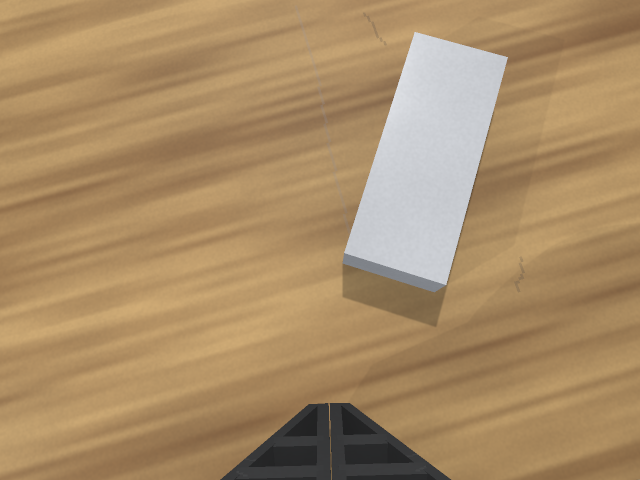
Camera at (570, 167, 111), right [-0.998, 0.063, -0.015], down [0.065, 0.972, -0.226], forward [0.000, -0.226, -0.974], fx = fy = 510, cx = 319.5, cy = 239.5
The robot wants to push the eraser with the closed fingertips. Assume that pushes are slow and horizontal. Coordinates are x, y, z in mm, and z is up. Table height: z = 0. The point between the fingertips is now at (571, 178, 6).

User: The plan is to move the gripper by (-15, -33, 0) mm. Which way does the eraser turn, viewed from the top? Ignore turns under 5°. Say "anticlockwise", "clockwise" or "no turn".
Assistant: no turn
